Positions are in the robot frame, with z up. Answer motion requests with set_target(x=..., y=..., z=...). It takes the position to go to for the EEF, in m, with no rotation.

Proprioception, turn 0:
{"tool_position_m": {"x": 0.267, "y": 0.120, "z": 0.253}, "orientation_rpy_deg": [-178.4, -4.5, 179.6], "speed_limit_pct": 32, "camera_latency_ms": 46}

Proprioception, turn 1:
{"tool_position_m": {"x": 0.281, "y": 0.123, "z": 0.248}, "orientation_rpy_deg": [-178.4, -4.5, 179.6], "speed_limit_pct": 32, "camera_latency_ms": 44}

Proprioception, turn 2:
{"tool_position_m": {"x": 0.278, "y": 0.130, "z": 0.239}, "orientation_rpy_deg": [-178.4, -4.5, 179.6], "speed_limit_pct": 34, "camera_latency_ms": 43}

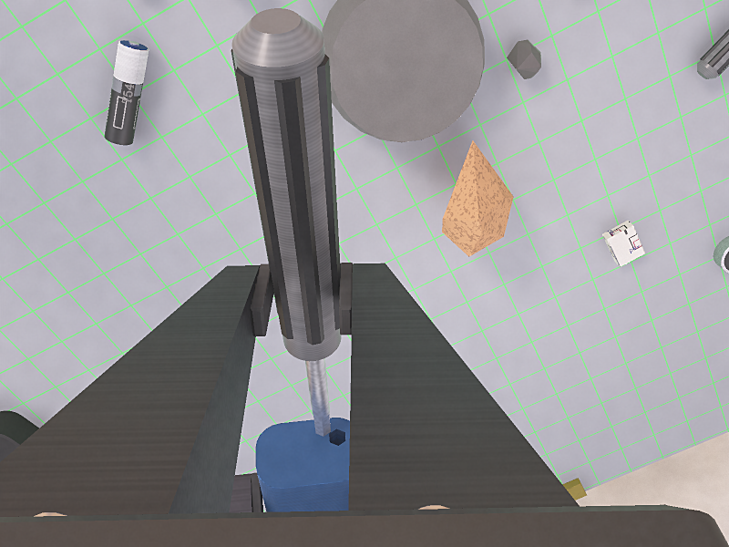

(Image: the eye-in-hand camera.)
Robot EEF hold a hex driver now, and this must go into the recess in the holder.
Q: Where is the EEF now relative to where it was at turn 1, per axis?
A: {"x": -0.003, "y": 0.007, "z": -0.009}
